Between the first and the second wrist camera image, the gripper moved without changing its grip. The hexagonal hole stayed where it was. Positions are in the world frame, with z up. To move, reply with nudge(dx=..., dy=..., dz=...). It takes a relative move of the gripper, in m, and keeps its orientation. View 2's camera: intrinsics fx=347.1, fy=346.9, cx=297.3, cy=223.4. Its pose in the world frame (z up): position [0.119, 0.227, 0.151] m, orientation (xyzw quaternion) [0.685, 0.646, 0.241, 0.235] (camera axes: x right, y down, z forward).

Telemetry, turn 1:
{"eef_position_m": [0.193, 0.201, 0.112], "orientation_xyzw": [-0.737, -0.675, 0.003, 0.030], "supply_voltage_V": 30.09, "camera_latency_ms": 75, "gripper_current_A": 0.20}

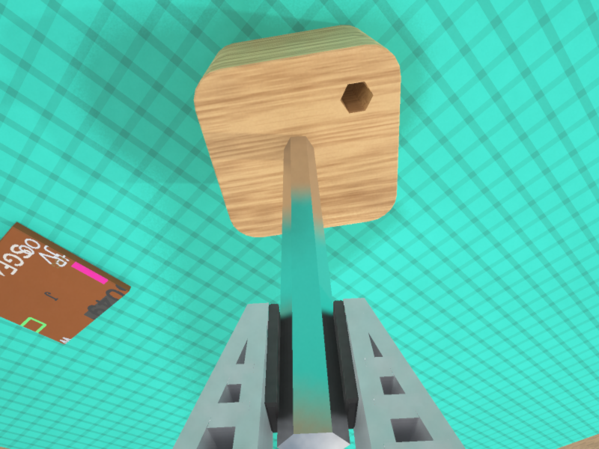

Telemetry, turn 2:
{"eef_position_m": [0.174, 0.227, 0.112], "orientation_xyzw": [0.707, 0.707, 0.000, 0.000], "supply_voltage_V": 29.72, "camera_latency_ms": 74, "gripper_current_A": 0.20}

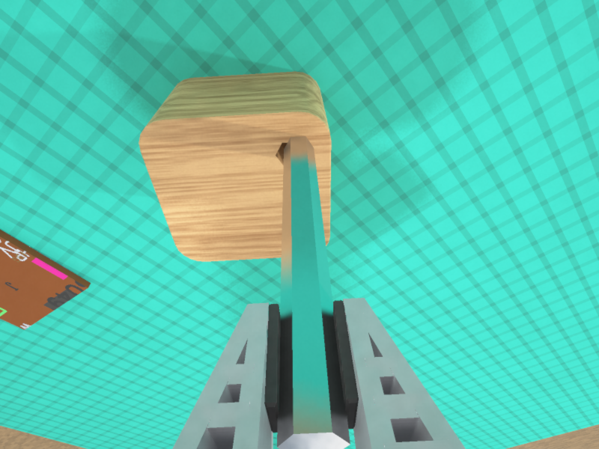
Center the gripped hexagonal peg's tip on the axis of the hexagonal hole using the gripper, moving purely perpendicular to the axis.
nudge(dx=0.002, dy=-0.003, dz=0.000)
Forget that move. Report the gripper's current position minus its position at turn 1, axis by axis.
[-0.019, 0.026, 0.000]
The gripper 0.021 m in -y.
nudge(dx=0.000, dy=-0.021, dz=0.000)
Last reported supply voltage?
29.72 V
